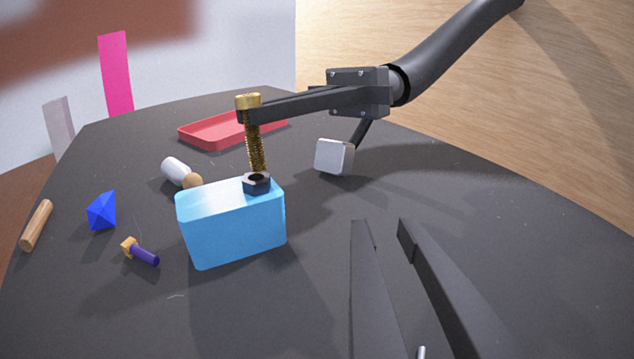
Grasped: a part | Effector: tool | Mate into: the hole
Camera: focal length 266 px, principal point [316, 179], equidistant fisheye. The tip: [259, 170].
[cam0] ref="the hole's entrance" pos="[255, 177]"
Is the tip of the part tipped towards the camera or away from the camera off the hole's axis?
towards
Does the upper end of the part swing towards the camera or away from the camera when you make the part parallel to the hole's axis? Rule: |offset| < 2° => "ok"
towards
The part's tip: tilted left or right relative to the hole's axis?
right
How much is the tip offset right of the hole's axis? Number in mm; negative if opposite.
3.0
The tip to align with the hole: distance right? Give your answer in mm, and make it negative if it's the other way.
-3.0
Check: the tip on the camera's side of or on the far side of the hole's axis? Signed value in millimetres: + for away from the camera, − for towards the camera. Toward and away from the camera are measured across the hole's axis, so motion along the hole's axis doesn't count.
1.6
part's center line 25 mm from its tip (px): [253, 138]
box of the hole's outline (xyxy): [247, 173, 264, 181]
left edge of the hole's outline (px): [247, 177]
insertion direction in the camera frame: [-0.02, 0.87, 0.49]
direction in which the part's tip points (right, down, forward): [0.09, 0.91, 0.41]
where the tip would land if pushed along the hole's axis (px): [259, 175]
